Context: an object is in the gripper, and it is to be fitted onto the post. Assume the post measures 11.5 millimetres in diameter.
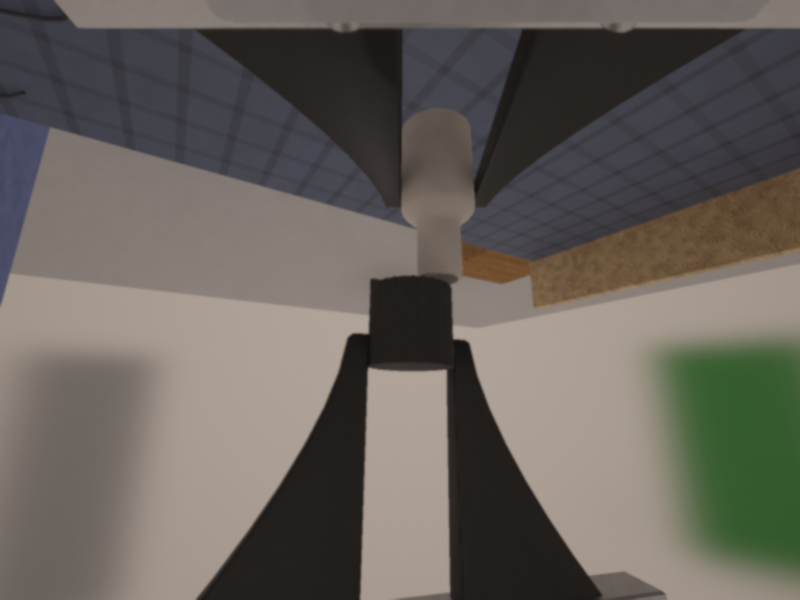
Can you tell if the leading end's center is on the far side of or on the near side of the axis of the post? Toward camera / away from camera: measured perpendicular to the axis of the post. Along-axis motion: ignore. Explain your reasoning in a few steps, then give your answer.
Leading end at [410, 289], post at [439, 279]
Gap along the axis ≈ 4.1 mm
Pushed straight on, it lands at [410, 273]
Its miss has a component of 7.4 px to the near side
Scale that way ≈ 1.29 px/mm
Offset = 7.4 / 1.29 = 5.7 mm
Answer: Near side
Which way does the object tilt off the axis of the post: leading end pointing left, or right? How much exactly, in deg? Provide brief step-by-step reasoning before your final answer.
Leading end at [410, 289]
10 mm back along its center line: [410, 330]
If it were straight, that would be at [411, 330]
The difference has a component of 0.4 px left
At about 4.33 px/mm, that's 0.4 / 4.33 = 0.1 mm
Its back end leans asin(0.1 / 10) = 1° that way, so its leading end points right
Answer: 1 degree right
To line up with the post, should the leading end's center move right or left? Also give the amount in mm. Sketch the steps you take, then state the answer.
Leading end at [410, 289], post at [439, 279]
Gap along the axis ≈ 4.1 mm
Pushed straight on, it lands at [410, 273]
Its miss has a component of 29.2 px left
Scale that way ≈ 4.04 px/mm
Offset = 29.2 / 4.04 = 7.2 mm
Answer: 7.2 mm right
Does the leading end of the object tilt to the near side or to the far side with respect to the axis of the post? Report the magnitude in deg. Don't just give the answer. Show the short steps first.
Leading end at [410, 289]
10 mm back along its center line: [410, 330]
If it were straight, that would be at [411, 330]
The difference has a component of 0.2 px to the near side
At about 0.78 px/mm, that's 0.2 / 0.78 = 0.3 mm
Its back end leans asin(0.3 / 10) = 2° that way, so its leading end points to the far side
Answer: 2 degrees to the far side
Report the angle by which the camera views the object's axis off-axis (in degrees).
72
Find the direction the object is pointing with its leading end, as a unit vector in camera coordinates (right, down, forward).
[0.01, -0.96, 0.28]
